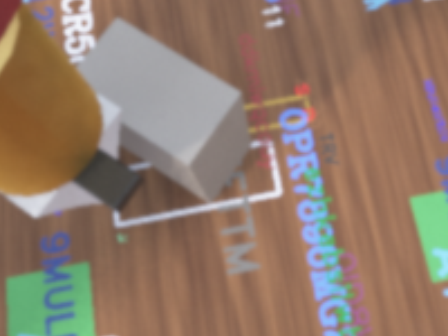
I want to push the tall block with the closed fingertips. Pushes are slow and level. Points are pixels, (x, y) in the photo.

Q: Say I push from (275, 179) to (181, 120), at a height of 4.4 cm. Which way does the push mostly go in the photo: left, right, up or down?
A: left

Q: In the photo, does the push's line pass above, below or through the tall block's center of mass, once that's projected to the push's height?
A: Through it

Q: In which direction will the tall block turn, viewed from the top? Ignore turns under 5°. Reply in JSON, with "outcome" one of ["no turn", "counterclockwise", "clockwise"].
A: {"outcome": "no turn"}
